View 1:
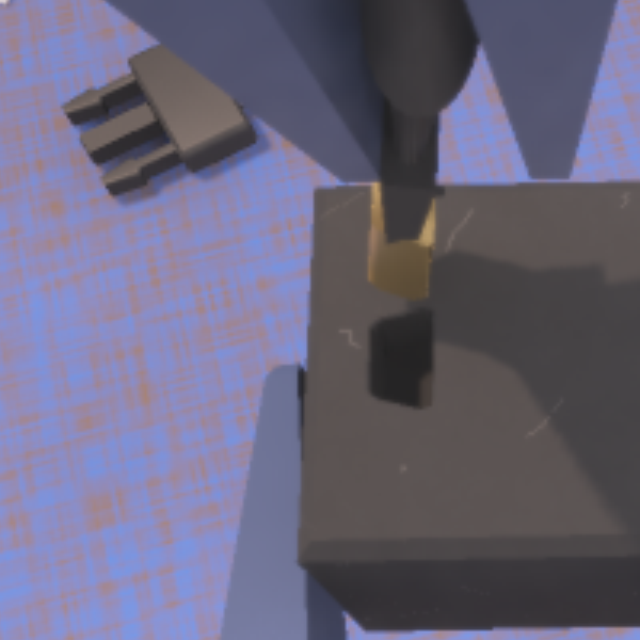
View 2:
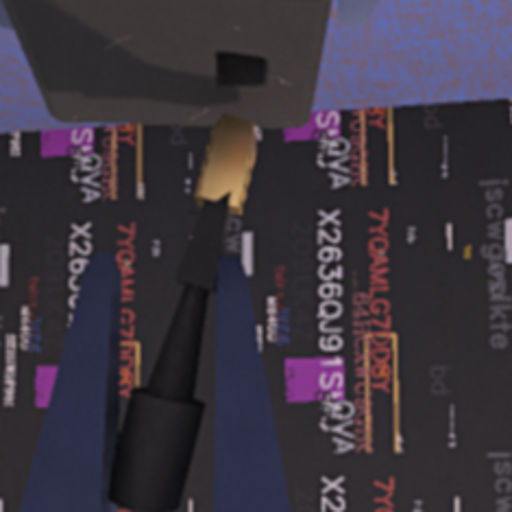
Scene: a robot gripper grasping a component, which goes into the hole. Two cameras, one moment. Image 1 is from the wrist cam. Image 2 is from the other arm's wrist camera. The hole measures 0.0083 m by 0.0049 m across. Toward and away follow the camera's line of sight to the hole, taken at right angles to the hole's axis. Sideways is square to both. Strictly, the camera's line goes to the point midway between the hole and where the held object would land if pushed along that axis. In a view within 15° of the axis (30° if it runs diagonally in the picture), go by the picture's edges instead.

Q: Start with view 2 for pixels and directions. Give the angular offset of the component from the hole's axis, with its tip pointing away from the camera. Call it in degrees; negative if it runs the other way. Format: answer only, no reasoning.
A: -9.9

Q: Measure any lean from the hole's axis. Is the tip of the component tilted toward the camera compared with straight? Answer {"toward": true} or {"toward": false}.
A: {"toward": true}

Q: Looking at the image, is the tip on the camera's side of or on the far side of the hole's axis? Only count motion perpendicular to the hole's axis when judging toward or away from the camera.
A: Far side

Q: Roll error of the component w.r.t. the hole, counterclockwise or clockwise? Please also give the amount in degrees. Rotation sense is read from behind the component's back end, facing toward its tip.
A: 0.0°
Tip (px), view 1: [397, 268]
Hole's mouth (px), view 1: [401, 358]
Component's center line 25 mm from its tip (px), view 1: [418, 41]
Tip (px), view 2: [239, 123]
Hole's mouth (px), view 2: [241, 71]
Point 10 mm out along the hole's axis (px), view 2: [240, 170]
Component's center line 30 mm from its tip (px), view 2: [166, 410]
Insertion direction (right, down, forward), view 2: [-0.01, -0.98, 0.20]
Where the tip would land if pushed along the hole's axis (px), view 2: [239, 97]
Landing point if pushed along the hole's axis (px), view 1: [404, 283]

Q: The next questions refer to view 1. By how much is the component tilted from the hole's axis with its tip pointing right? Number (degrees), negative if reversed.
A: -16.6

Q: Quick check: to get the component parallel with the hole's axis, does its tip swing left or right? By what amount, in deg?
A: Right, 16.6°

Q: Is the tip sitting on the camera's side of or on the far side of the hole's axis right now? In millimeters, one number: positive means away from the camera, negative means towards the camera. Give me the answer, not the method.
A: 6
